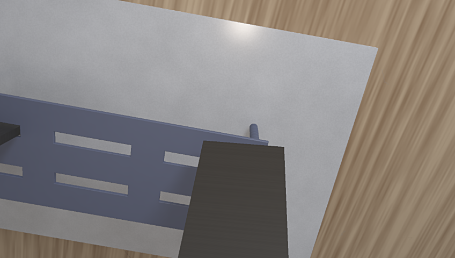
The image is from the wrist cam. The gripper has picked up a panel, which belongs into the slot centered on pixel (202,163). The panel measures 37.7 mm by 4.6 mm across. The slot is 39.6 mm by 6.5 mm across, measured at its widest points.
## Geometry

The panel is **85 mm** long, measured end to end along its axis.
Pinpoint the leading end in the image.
[243, 146]

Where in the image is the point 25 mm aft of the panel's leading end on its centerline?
[239, 190]

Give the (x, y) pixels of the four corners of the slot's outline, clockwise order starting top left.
[164, 151], [241, 164], [239, 176], [163, 162]

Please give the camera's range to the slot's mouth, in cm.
16.6 cm

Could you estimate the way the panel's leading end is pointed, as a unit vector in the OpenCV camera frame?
[0.10, -0.68, 0.73]

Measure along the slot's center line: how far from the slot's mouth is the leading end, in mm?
8 mm

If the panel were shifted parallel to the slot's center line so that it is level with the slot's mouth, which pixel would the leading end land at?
[243, 140]

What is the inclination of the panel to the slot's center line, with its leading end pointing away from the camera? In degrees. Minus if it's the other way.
-23.2

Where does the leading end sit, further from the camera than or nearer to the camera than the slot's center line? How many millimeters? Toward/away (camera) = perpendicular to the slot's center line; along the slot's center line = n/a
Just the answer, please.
Nearer, 16 mm

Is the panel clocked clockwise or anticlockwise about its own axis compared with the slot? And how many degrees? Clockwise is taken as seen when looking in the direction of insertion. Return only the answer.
Anticlockwise, 7.4°

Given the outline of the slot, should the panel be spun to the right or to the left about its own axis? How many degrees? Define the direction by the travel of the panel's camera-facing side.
Right, 7.4°

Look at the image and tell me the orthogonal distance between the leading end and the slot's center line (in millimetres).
25 mm
